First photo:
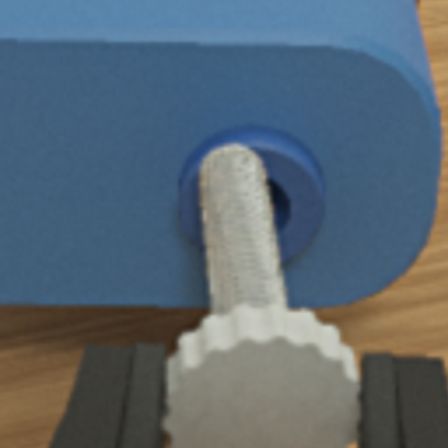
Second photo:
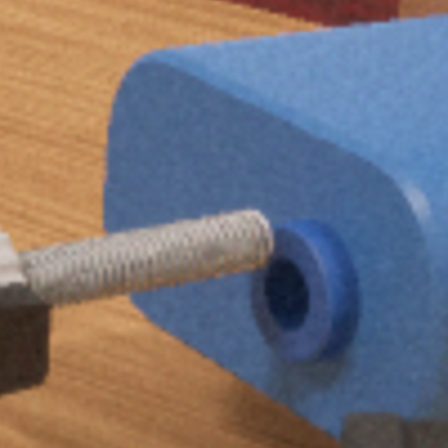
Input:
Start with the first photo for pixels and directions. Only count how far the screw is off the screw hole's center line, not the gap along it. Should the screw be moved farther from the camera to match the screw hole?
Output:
Yes

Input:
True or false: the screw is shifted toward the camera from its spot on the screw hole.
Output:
True

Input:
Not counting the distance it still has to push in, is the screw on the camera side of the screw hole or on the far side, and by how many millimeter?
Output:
On the camera side, 5.7 mm.

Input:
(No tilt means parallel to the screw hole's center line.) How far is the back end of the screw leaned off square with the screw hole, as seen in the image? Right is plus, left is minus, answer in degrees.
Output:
4°

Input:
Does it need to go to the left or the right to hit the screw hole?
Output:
right

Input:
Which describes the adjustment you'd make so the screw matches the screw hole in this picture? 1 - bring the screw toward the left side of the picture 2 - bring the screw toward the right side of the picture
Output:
2

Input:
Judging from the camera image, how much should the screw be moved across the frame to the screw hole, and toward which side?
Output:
1.9 mm toward the right
